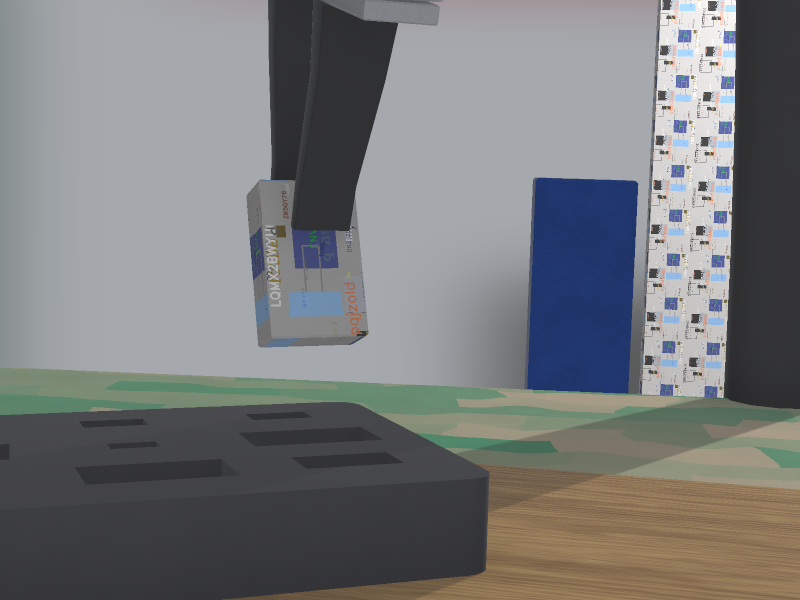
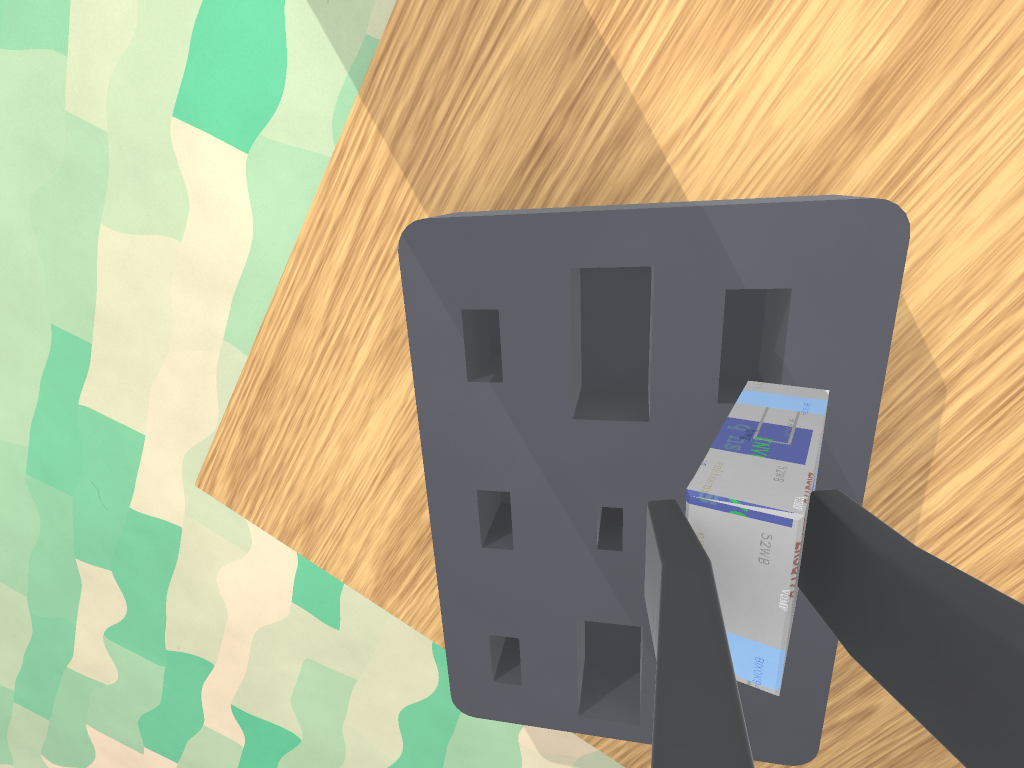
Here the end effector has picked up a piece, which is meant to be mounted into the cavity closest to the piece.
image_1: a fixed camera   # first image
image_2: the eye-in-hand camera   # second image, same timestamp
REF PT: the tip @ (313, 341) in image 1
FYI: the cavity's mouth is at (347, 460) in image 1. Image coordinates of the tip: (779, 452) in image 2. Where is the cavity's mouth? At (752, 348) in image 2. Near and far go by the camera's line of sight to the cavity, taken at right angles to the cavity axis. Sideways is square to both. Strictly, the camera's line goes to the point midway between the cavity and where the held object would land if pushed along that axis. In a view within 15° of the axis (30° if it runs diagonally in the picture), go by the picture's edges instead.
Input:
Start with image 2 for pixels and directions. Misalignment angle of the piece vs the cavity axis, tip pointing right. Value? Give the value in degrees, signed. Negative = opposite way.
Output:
16
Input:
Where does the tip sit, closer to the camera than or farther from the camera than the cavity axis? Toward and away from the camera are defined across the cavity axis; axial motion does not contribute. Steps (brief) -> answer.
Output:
Image 2: tip at (779, 452), cavity at (752, 348)
Image 1: tip at (313, 341), cavity at (347, 460)
Let g be the gap along the axis, d the offset away from image 2's camera, and s the offset to the right in image 2
s ≈ -7.0 mm
In image 2 it looks 24.4 mm out along the axis: 0.33 g + 0.94 d + 0.05 s = 24.4
In image 1 it looks 40.2 mm out along the axis: 0.98 g - 0.17 d - 0.14 s = 40.2
Solving: g = 42.0 mm, d = 11.6 mm
So: Farther
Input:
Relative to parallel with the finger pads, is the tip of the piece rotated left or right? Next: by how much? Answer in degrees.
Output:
Right, 33 degrees
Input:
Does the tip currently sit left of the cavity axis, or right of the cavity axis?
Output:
Left
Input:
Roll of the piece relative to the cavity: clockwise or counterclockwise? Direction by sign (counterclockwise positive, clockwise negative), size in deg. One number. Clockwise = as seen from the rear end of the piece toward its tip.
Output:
0
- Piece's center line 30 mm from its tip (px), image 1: (306, 257)
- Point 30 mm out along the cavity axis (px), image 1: (349, 375)
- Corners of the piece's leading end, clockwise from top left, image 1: (260, 347), (273, 338), (366, 336), (351, 344)
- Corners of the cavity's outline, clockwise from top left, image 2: (725, 289), (792, 288), (778, 404), (717, 403)
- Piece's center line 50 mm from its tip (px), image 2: (739, 576)
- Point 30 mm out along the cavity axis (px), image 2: (775, 382)
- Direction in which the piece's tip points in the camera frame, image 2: [0.51, -0.32, 0.80]
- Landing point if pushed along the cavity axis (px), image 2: (748, 390)
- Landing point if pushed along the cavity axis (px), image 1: (310, 462)
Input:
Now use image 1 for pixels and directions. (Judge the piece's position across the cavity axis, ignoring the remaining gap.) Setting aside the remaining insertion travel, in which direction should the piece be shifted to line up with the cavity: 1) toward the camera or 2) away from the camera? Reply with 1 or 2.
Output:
2
